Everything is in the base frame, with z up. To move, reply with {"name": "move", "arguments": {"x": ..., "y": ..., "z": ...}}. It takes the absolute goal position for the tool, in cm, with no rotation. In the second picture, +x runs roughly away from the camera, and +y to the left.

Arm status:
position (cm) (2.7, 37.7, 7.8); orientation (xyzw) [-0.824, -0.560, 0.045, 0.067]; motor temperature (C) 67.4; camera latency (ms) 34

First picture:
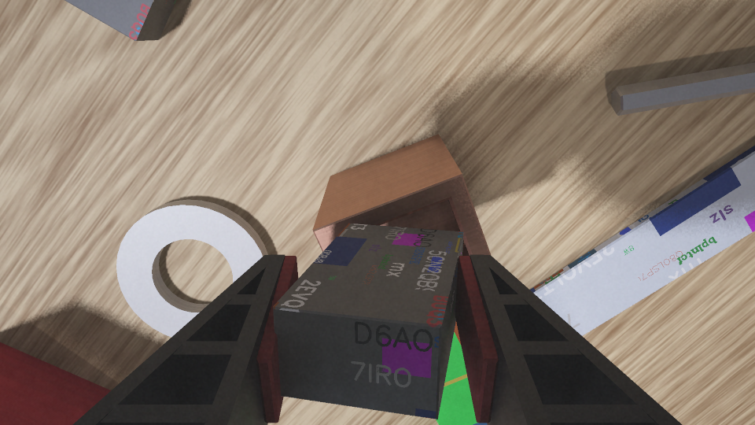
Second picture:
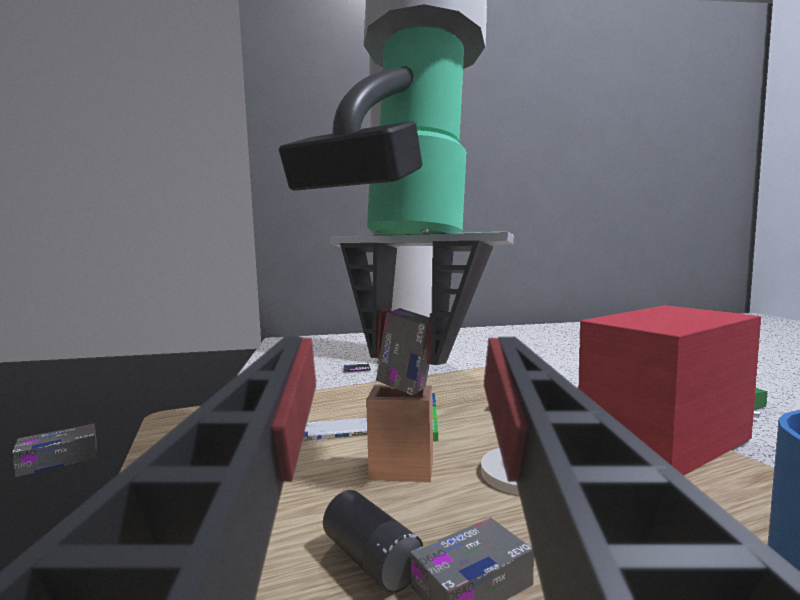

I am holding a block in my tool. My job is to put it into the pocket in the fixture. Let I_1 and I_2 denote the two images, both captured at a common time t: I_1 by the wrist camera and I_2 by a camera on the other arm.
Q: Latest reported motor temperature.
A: 67.4 C
